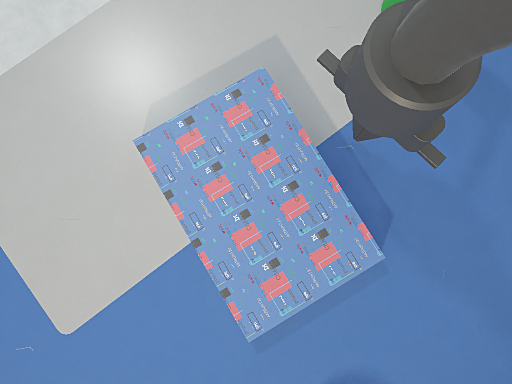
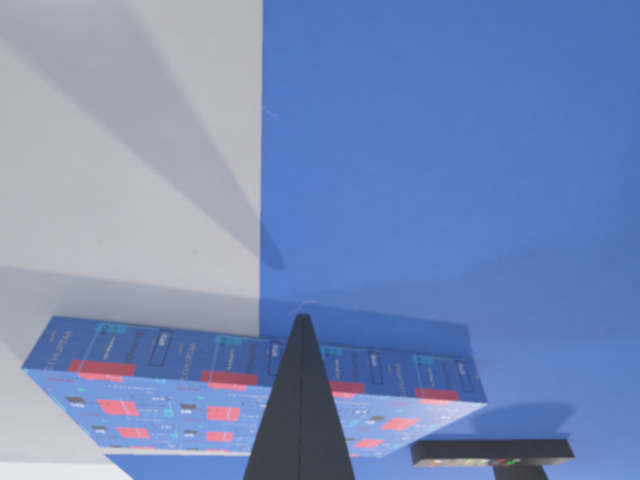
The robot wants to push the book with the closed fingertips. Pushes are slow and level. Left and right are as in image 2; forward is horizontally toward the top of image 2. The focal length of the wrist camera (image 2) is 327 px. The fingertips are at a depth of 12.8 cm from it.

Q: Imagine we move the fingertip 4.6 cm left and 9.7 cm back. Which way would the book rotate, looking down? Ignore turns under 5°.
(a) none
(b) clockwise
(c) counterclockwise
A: c

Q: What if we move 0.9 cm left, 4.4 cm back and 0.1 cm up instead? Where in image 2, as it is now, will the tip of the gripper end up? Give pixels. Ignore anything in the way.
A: (289, 365)

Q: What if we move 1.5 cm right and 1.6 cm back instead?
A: (340, 335)

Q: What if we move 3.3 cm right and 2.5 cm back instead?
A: (378, 343)

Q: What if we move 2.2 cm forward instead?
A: (301, 283)
